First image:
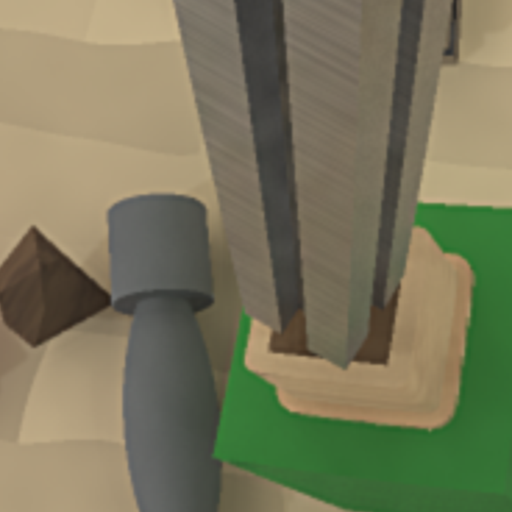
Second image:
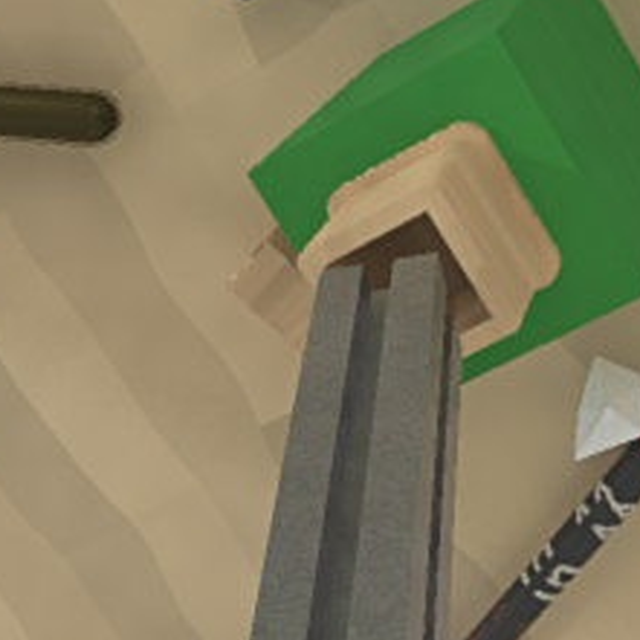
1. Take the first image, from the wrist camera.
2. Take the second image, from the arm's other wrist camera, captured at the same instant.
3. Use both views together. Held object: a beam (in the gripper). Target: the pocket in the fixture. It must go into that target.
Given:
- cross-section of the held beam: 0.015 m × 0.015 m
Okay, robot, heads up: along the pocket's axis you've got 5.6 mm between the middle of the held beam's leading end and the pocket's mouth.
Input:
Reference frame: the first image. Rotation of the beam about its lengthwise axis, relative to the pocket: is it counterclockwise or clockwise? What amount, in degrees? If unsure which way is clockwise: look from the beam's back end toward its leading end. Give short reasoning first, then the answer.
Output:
Across its leading end, its midline runs from (275,267) to (375,322)
Matched to the pocket, that would run from (267,285) to (382,303)
So it's rolled about 21° clockwise
Final answer: clockwise, 21°
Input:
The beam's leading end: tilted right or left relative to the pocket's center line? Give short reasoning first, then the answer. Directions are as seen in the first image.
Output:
Leading end at (325,295)
50 mm back along its center line: (322,173)
If it were straight, that would be at (192,172)
The difference has a component of 125.9 px right
At about 9.68 px/mm, that's 125.9 / 9.68 = 13.0 mm
Its back end leans asin(13.0 / 50) = 15° that way, so its leading end points left
Final answer: left
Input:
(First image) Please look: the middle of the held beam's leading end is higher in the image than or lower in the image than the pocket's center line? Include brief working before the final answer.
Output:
Leading end at (325,295), pocket at (337,300)
Gap along the axis ≈ 5.6 mm
Pushed straight in, it lands at (336,305)
Its miss has a component of 4.9 px down in the image
Scale that way ≈ 7.08 px/mm
Offset = 4.9 / 7.08 = 0.7 mm
Final answer: lower
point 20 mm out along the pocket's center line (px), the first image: (294,261)
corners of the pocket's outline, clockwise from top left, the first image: (289,236), (406,247), (387,365), (267,351)
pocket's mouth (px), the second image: (407,292)
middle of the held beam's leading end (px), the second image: (392,310)
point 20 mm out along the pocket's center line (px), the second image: (367,354)
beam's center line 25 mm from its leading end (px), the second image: (377,436)
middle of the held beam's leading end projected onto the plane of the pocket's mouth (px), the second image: (402,294)
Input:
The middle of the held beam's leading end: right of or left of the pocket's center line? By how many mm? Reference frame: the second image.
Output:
left, 0.6 mm
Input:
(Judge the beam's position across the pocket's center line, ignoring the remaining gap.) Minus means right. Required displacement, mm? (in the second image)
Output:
-0.6 mm
